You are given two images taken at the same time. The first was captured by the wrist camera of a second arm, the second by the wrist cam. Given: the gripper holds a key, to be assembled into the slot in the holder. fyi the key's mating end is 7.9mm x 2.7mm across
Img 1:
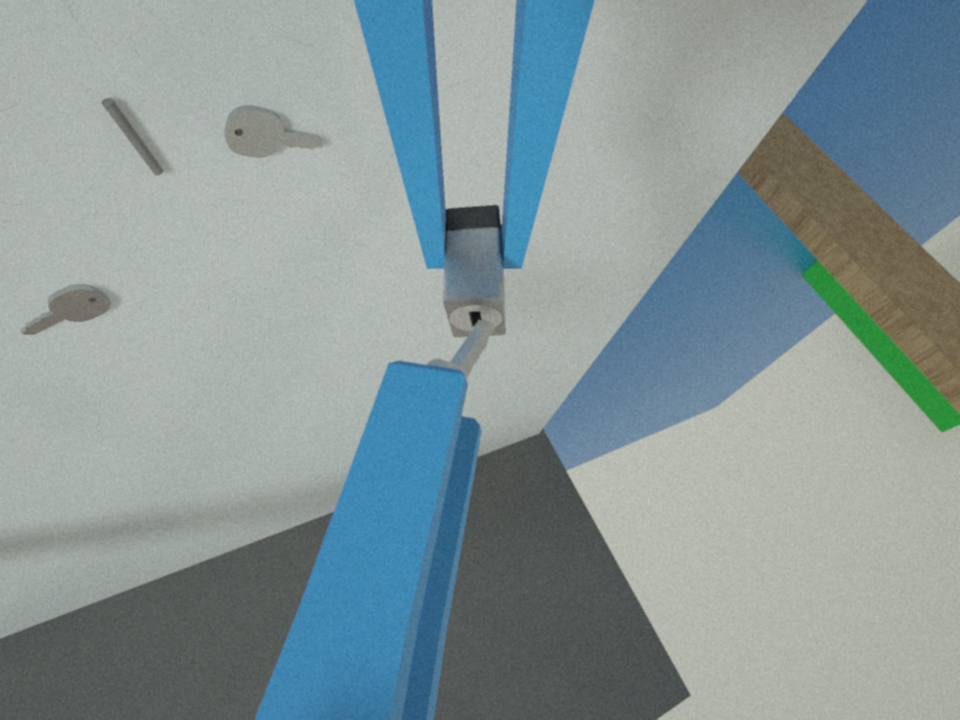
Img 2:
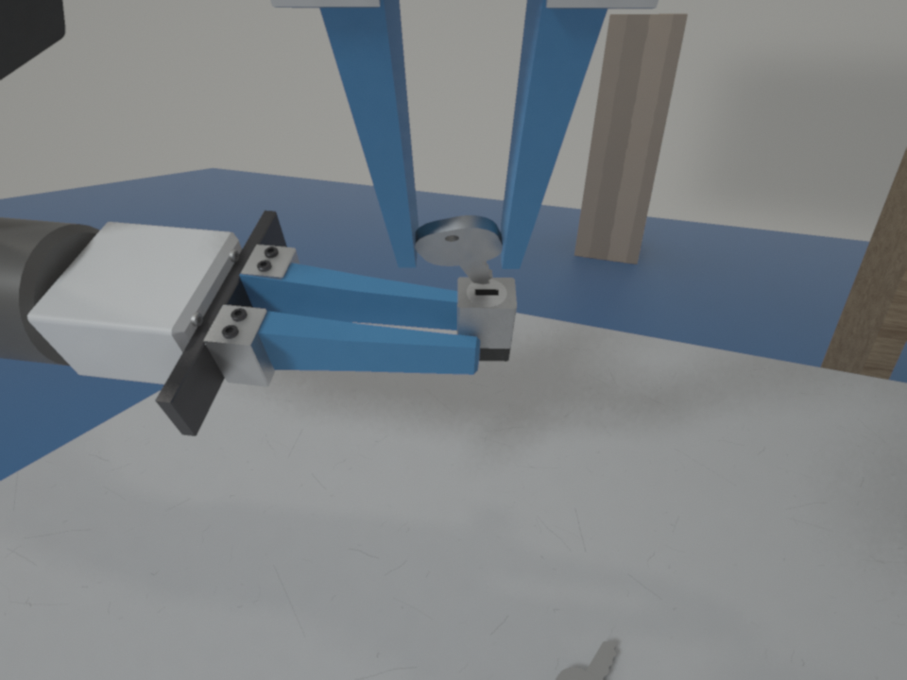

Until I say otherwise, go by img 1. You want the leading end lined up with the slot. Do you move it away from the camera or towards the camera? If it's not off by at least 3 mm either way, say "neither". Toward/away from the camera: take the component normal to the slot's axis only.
neither
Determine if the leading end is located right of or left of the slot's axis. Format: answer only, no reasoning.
Right
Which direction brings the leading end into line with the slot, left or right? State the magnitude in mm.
Left, 3.5 mm
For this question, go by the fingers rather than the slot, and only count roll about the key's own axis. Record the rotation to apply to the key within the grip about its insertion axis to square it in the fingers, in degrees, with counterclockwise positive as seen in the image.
-3.9°
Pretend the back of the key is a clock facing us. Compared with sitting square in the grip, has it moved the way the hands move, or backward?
It has moved backward, 3.9°.
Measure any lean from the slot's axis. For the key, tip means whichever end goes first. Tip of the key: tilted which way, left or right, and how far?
26.0° to the right
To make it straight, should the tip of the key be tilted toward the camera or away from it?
The tip should be tilted 16.6° toward the camera.
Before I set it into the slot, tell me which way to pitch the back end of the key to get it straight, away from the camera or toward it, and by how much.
Away from the camera by 16.6°
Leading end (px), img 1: x=489, y=325
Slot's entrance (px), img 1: x=475, y=318
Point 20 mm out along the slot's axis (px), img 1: x=476, y=388
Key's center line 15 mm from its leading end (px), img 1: x=463, y=363
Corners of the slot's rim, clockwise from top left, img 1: x=468, y=311, x=480, y=310, x=483, y=326, x=471, y=326
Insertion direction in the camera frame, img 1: [0.00, -0.90, 0.44]
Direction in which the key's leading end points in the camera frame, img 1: [0.44, -0.66, 0.60]
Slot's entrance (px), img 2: x=486, y=292
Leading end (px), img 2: x=486, y=280
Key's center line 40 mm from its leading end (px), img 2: x=451, y=232
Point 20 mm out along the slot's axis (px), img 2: x=490, y=247
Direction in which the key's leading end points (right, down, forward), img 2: [0.31, 0.23, 0.92]
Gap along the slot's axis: 2.3 mm
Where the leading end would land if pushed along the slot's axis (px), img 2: x=485, y=285
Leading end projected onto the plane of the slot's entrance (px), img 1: x=489, y=317
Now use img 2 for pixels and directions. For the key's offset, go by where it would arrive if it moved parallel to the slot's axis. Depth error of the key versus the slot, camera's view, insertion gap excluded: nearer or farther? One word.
farther
